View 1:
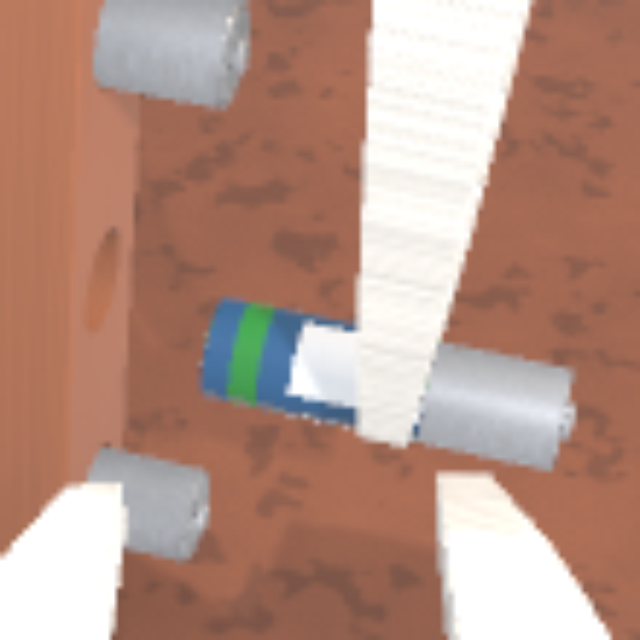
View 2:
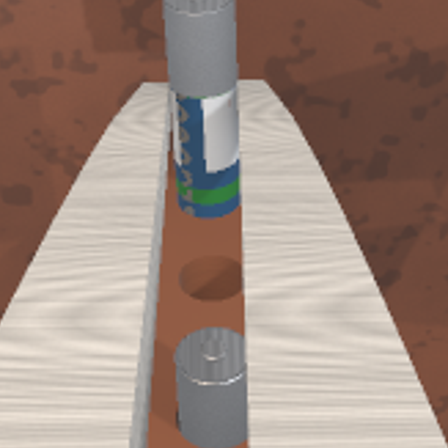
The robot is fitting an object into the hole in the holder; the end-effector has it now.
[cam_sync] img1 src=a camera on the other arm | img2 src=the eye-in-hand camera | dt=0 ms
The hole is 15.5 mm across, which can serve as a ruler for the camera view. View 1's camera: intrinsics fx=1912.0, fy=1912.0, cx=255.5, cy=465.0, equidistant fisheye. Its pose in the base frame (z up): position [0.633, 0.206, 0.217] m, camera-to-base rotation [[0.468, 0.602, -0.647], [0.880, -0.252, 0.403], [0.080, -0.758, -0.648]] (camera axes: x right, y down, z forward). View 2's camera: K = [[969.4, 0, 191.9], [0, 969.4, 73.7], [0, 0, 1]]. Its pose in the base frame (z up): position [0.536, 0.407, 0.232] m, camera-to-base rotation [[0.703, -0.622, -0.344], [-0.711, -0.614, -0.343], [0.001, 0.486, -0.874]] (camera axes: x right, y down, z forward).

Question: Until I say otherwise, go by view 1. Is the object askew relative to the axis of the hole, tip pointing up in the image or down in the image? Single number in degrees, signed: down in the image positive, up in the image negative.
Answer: 1
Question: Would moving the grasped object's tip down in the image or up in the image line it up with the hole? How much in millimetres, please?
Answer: Up, 5.6 mm
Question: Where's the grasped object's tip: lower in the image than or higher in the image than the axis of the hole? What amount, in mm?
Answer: Lower, 5.6 mm
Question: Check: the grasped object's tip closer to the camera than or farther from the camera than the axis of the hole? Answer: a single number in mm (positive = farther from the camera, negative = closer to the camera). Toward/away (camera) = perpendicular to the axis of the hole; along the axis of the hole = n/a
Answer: 4.2
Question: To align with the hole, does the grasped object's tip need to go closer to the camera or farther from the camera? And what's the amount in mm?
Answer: Closer, 4.2 mm
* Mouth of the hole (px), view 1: (102, 281)
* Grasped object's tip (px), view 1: (213, 346)
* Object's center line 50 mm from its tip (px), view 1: (563, 420)
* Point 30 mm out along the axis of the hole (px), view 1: (310, 327)
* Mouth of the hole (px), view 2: (212, 277)
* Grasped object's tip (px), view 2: (209, 199)
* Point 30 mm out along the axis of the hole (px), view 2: (207, 167)
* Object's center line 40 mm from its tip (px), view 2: (201, 41)
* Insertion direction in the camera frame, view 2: [0.04, 0.87, 0.49]
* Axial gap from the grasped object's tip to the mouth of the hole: 16.5 mm
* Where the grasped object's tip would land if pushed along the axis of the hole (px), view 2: (212, 257)
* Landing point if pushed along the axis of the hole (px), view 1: (101, 321)
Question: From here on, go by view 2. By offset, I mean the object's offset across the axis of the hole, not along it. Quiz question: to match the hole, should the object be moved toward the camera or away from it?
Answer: Toward it
